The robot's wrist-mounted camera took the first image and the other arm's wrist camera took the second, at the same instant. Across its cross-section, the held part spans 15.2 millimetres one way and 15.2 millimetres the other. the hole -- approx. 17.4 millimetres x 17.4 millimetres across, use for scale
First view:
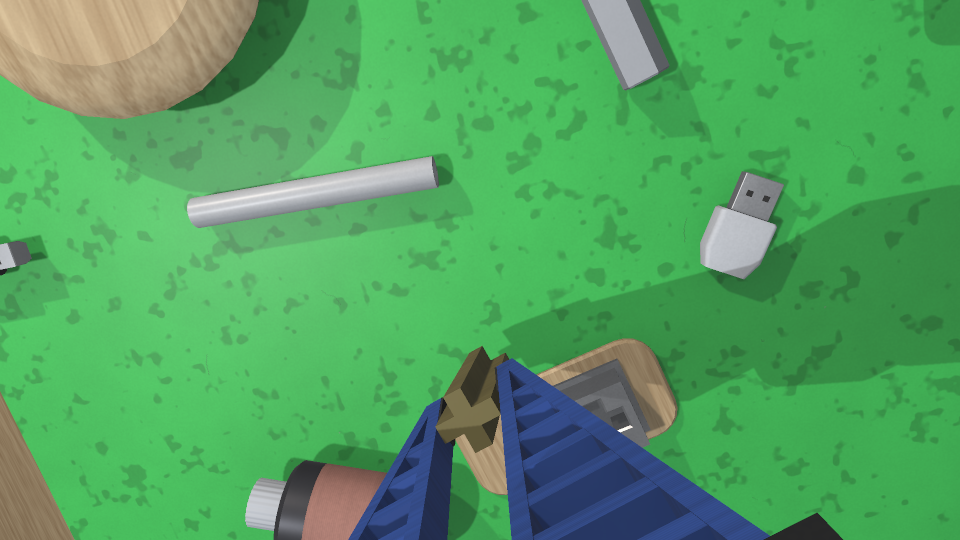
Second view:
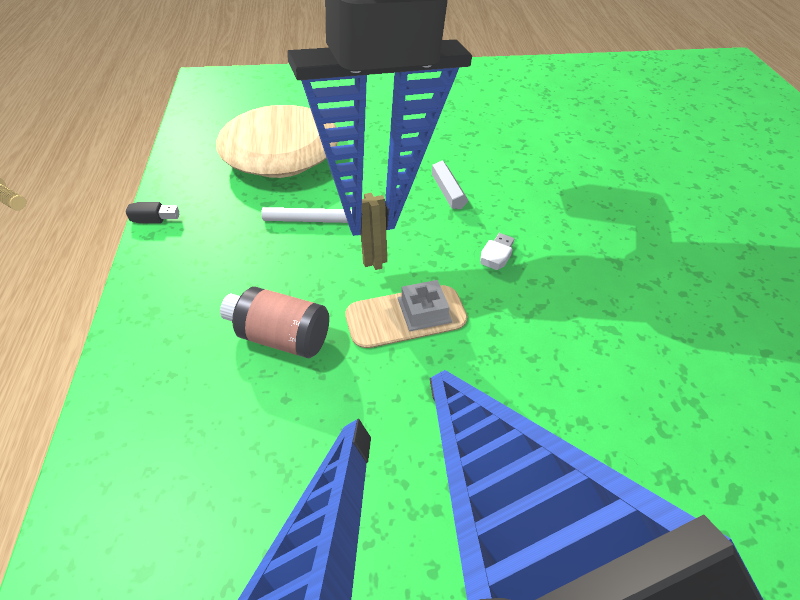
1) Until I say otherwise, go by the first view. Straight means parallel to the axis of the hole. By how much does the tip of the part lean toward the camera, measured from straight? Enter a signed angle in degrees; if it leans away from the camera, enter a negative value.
-8°

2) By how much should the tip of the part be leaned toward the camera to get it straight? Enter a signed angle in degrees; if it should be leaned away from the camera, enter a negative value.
8°

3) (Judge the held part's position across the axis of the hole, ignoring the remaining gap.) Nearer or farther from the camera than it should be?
nearer

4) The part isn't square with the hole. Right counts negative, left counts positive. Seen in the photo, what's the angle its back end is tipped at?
2°

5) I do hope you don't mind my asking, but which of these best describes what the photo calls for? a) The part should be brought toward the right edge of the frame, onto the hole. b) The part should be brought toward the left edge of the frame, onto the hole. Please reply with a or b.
a

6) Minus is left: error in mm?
-33 mm

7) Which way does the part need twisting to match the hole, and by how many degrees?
Clockwise, 4°

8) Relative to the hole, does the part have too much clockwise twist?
No.
